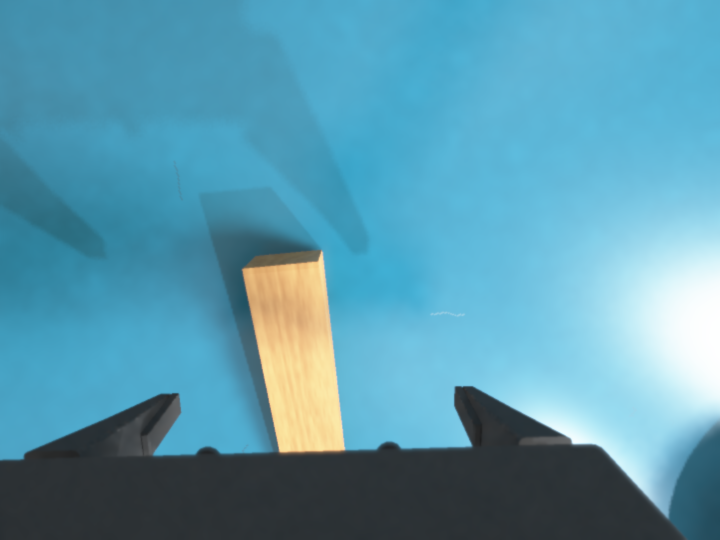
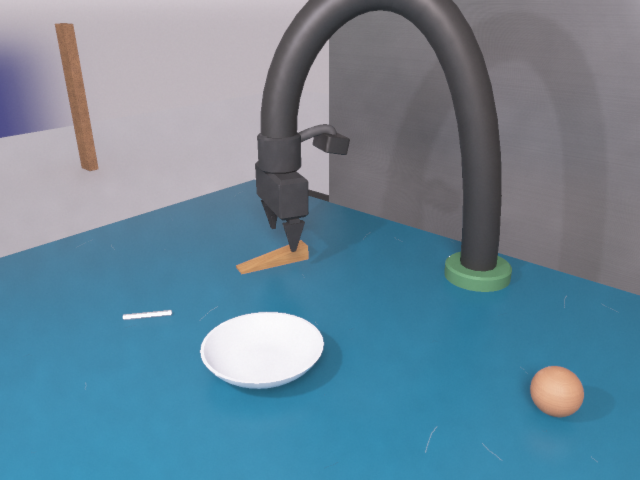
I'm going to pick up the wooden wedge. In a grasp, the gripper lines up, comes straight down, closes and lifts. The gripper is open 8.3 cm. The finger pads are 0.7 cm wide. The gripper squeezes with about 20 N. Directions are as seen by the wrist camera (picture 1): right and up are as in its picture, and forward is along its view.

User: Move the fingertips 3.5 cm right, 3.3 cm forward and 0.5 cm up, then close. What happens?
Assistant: A finger hits the wooden wedge on the way in.

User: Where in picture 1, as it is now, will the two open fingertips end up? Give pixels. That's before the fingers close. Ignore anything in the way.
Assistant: (308, 362) and (526, 357)

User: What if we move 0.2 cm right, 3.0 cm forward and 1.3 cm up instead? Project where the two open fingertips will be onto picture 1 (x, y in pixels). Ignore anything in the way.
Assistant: (217, 343) and (441, 338)

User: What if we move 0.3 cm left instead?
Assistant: (170, 402) and (443, 395)
